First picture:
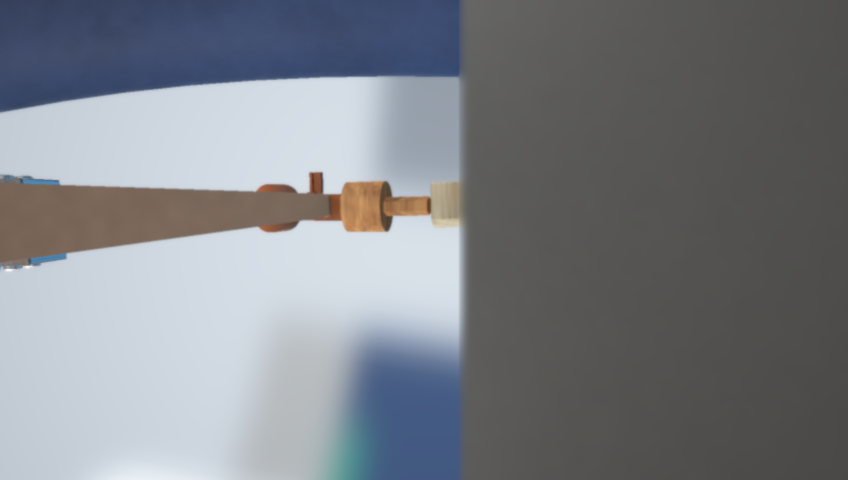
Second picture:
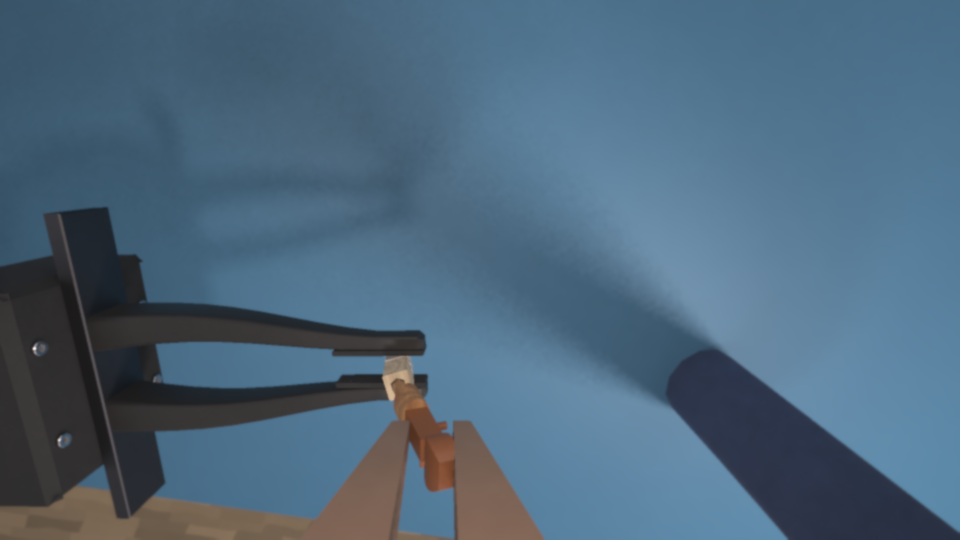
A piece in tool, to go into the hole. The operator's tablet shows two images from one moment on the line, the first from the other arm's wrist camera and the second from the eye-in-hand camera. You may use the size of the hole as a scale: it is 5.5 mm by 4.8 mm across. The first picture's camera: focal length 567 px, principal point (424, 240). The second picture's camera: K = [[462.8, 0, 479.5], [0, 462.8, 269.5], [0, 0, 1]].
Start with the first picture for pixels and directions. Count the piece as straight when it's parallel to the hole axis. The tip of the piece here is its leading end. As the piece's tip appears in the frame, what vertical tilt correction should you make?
Tip tilted up
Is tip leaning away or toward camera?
toward
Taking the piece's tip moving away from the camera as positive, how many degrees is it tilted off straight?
-14.7°
